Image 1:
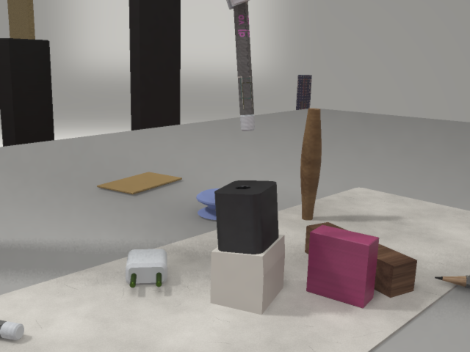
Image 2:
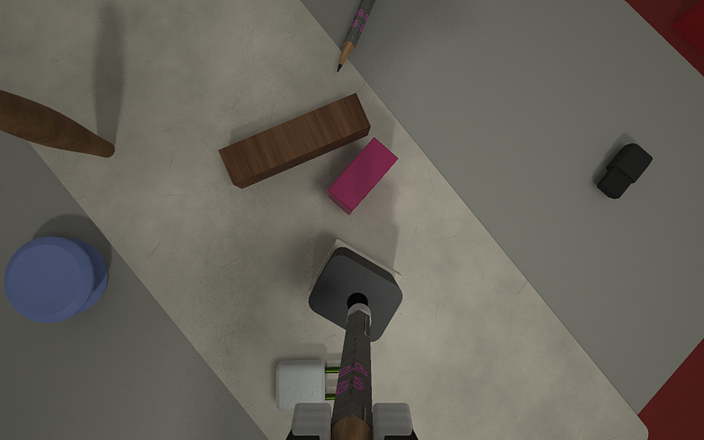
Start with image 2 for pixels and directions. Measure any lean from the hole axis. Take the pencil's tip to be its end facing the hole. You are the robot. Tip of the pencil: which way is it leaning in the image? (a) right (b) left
a
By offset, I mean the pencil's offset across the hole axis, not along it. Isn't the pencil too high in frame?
Yes
